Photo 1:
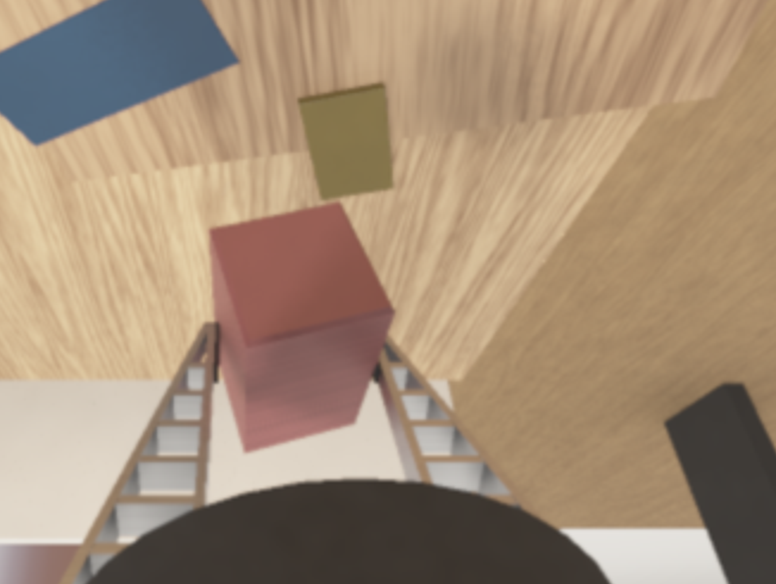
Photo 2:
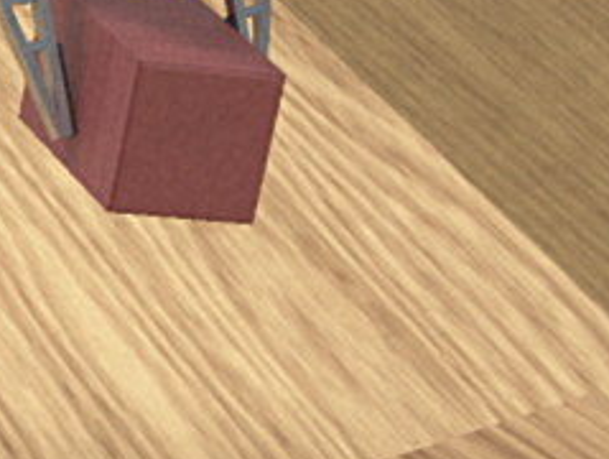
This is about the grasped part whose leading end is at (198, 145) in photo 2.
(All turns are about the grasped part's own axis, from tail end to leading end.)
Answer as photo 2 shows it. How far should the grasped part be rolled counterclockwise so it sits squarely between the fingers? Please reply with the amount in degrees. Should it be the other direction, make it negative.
+15
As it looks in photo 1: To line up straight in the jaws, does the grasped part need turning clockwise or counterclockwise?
clockwise
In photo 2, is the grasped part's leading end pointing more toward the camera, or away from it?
toward
